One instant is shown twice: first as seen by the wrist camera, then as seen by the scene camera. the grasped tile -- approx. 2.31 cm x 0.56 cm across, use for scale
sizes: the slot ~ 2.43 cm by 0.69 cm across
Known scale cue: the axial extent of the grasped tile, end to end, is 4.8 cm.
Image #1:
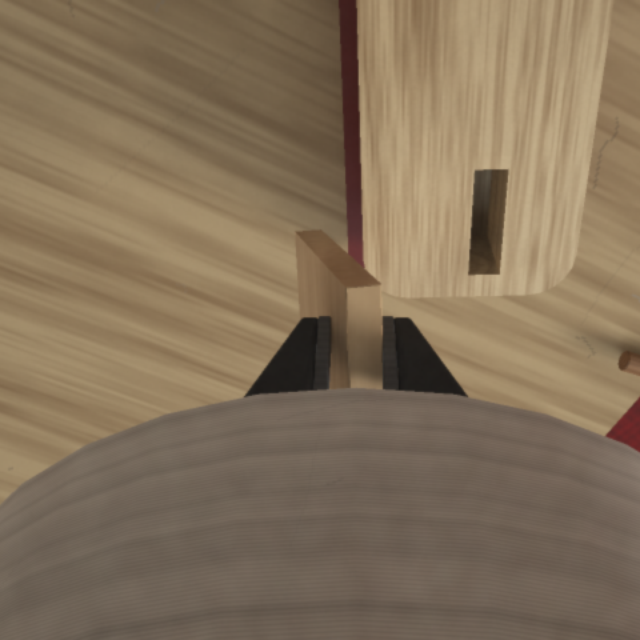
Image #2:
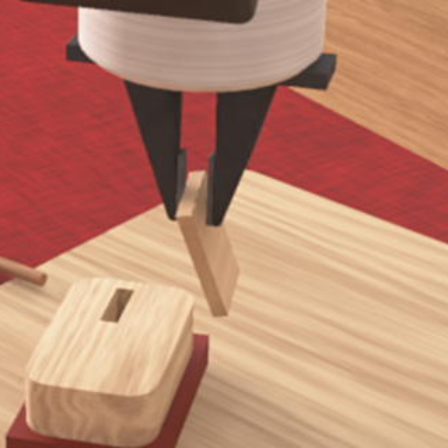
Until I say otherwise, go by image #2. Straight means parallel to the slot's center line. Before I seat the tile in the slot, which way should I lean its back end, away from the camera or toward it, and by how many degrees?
Away from the camera, by 13 degrees.
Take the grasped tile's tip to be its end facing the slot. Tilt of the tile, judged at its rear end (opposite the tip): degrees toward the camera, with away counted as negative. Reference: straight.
13°
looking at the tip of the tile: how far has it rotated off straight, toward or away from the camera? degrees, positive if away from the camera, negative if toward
+13°
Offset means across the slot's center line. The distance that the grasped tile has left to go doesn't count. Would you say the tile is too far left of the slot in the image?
No
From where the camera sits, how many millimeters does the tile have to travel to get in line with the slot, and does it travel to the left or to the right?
39 mm, to the left
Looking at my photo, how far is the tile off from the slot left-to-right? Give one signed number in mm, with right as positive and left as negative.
+39 mm
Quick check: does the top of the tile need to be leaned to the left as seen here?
No.
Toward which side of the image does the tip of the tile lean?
Right
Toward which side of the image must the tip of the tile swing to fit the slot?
Left
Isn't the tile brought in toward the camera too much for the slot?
No
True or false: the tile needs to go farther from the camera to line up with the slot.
False
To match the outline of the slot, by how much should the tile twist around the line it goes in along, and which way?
Anticlockwise, 2°.
